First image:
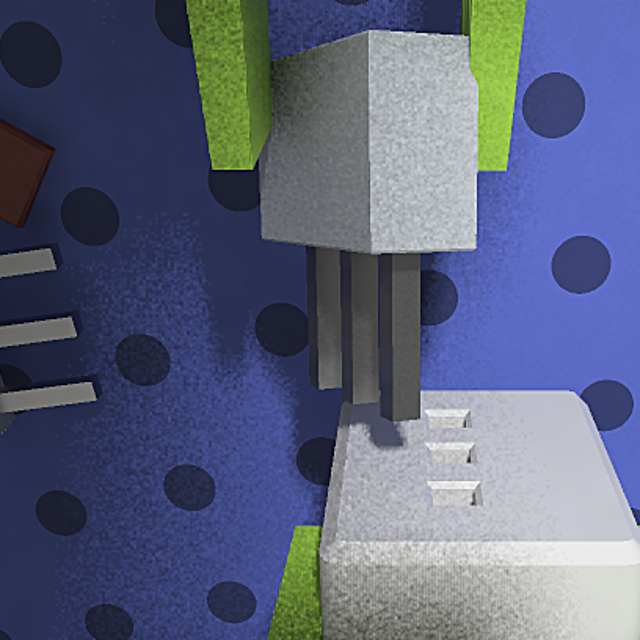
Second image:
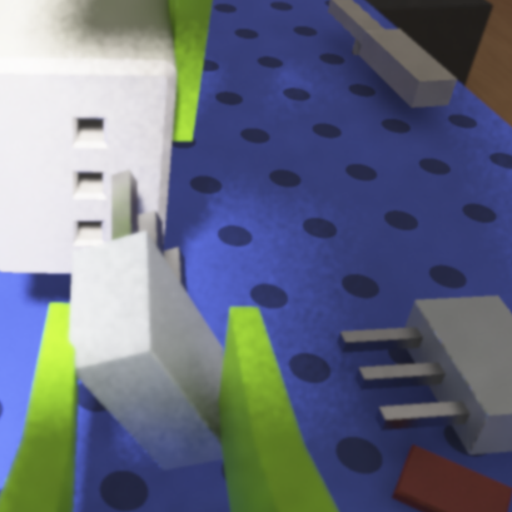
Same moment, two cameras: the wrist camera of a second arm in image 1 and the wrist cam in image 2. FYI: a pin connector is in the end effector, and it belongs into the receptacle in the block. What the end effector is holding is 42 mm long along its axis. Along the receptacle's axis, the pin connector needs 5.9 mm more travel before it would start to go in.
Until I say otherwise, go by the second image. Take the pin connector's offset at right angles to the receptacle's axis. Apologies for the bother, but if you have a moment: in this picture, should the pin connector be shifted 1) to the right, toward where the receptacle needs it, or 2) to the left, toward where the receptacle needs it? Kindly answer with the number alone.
2

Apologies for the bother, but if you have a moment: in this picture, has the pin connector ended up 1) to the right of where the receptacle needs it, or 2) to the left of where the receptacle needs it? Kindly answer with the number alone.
1

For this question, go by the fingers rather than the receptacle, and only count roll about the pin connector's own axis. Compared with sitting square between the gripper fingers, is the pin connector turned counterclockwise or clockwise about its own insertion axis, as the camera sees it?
Counterclockwise

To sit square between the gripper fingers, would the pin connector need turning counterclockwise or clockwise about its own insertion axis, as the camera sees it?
Clockwise

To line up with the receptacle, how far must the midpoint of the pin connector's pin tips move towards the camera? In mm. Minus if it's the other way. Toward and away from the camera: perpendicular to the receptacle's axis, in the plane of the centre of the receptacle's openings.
3.7

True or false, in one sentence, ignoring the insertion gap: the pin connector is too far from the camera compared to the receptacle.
True, it is too far from the camera.

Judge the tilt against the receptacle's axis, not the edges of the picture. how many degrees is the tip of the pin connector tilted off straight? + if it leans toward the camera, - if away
+10°

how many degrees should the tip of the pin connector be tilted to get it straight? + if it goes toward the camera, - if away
-10°

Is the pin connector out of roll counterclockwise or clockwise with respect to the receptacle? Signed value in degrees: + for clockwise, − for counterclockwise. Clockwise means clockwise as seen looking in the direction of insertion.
-26

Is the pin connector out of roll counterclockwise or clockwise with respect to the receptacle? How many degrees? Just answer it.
counterclockwise, 26°
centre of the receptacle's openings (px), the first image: (450, 452)
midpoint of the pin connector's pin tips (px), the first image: (360, 400)
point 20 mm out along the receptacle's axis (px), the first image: (453, 301)
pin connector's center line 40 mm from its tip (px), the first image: (356, 73)
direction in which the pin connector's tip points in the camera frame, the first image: [0.00, 0.97, 0.25]
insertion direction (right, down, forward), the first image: [0.00, 0.91, 0.41]
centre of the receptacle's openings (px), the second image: (89, 185)
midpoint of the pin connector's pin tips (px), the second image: (150, 218)
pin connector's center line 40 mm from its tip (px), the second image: (156, 403)
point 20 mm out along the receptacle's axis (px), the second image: (87, 252)
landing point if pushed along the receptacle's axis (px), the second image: (149, 199)
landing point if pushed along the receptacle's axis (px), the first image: (361, 442)
